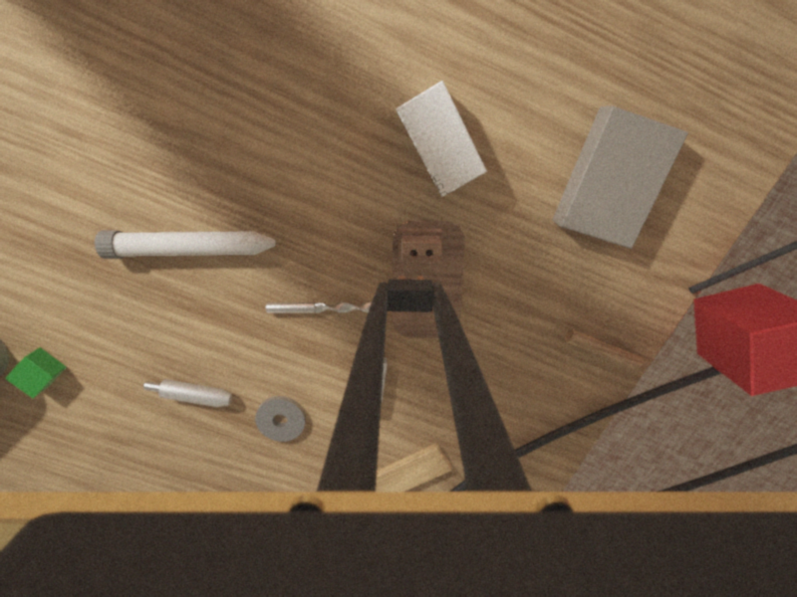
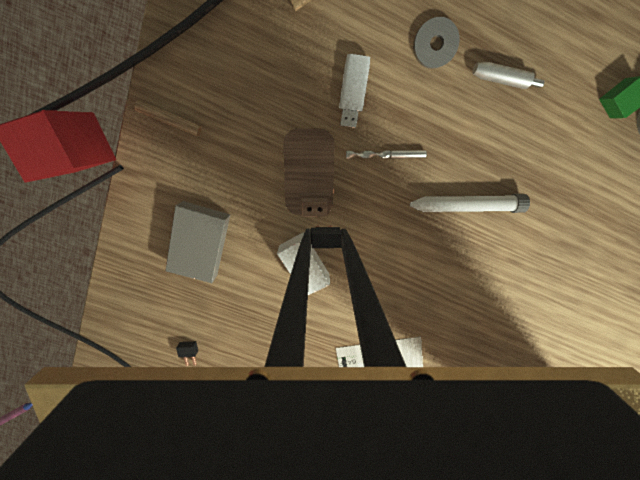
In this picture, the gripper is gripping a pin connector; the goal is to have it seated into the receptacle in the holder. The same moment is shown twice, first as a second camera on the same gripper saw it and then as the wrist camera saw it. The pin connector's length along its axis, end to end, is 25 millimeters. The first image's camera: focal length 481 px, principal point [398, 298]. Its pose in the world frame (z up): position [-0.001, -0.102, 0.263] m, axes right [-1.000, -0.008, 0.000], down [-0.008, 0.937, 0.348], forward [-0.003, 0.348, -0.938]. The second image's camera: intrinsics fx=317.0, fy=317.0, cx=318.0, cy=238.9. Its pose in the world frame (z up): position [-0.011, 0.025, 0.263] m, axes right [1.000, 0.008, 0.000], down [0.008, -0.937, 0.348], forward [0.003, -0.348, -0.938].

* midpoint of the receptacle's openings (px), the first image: [421, 253]
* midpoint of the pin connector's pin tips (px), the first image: [411, 279]
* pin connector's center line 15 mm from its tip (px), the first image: [410, 291]
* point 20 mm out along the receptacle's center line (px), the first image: [423, 264]
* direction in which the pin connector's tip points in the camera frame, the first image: [0.05, -0.36, 0.93]
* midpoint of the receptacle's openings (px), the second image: [314, 209]
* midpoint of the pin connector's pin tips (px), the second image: [324, 227]
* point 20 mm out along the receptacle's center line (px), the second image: [314, 216]
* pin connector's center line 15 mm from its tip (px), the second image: [325, 235]
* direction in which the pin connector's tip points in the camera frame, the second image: [-0.05, -0.34, 0.94]
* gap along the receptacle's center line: 43.4 mm
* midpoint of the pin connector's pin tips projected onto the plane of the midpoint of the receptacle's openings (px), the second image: [323, 209]
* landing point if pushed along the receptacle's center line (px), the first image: [408, 252]
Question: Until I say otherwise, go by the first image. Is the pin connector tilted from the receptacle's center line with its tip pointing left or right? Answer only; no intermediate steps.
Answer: right
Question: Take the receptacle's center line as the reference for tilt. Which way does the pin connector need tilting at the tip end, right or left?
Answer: Left
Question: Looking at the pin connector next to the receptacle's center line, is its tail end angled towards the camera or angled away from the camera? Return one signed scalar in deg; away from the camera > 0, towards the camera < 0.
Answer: 0
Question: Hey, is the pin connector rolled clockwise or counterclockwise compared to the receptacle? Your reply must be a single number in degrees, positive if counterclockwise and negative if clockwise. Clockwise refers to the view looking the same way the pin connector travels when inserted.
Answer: 0
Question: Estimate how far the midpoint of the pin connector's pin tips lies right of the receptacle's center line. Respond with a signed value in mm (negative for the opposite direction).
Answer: -6.3
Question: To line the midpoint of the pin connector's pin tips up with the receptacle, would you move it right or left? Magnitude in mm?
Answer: 6.3 mm right
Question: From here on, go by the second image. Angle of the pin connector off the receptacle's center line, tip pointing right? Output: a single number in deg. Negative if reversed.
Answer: -3
